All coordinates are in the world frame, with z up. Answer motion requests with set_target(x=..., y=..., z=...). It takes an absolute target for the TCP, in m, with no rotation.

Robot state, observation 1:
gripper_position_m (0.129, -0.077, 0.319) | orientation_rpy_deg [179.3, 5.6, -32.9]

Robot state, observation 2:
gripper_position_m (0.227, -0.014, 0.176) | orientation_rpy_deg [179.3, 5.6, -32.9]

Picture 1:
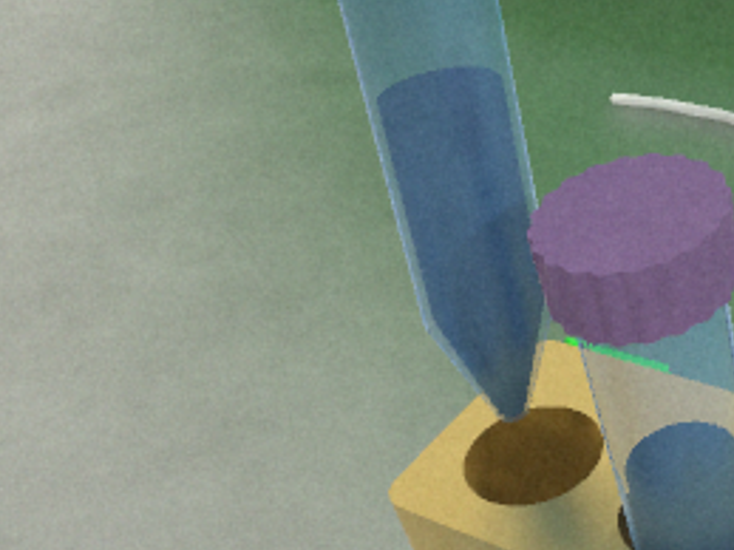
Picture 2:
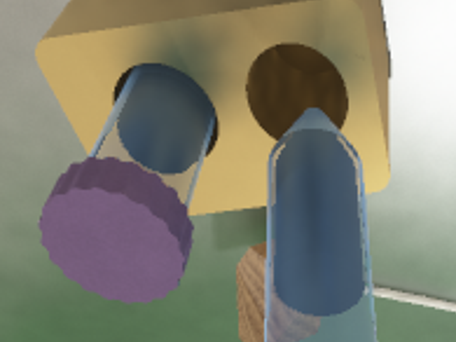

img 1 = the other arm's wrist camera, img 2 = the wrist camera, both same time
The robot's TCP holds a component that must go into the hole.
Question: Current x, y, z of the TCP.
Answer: (0.227, -0.014, 0.176)

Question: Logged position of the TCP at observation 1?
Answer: (0.129, -0.077, 0.319)
